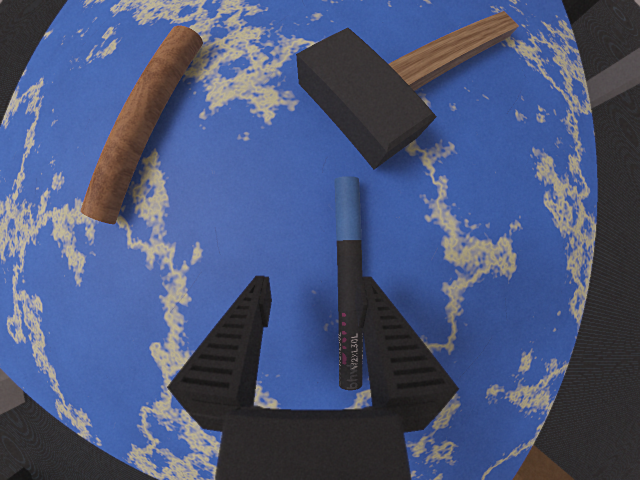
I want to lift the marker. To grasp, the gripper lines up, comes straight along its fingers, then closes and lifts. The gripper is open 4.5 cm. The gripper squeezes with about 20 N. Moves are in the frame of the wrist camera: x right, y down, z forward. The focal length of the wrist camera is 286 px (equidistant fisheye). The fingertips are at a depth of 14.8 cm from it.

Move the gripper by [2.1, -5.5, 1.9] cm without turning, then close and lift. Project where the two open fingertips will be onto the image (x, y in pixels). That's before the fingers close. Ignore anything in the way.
[311, 189] and [387, 191]

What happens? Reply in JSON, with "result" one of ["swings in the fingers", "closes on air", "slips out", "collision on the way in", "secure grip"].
{"result": "closes on air"}

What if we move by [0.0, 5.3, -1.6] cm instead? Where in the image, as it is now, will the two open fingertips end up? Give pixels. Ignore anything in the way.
[269, 393] and [357, 393]

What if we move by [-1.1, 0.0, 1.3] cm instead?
[255, 284] and [333, 285]

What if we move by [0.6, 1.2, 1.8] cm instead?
[285, 303] and [361, 303]

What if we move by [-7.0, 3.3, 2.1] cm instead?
[176, 328] and [239, 334]
